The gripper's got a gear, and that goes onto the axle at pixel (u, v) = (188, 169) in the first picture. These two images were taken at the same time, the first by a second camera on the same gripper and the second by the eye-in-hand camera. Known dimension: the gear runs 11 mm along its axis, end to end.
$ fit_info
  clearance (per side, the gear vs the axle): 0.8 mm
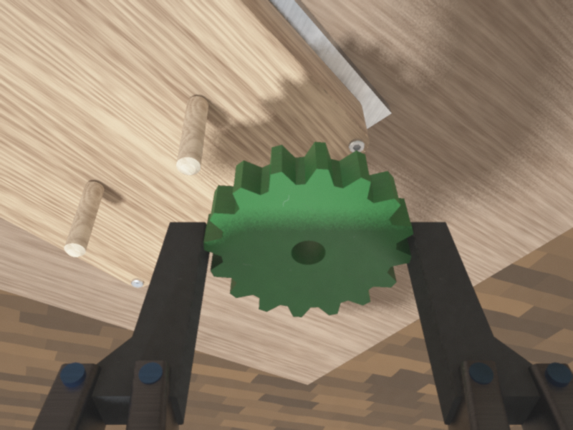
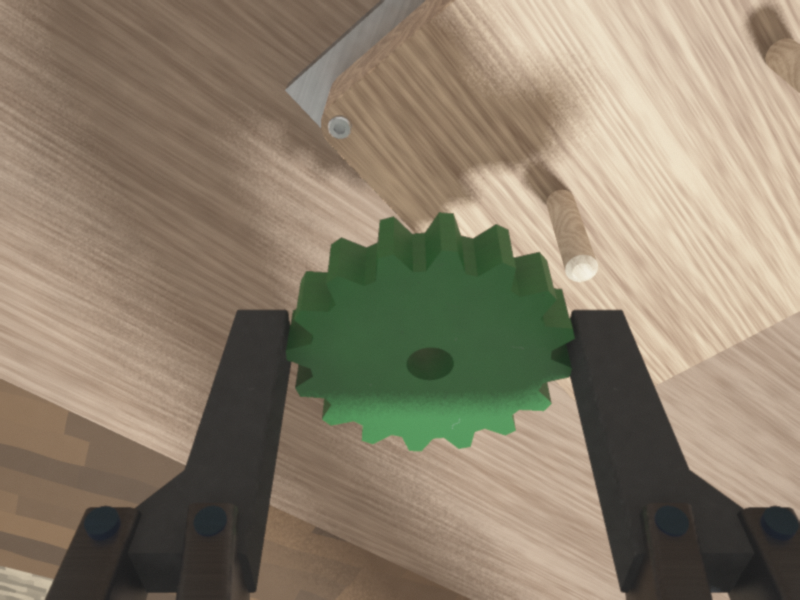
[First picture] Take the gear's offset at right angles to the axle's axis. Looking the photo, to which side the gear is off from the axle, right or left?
Right
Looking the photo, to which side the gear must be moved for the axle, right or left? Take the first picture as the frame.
Left
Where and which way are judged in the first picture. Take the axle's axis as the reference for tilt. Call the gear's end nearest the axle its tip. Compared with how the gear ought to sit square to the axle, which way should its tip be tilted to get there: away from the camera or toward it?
Toward it
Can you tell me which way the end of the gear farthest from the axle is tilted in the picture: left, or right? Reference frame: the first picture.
Left
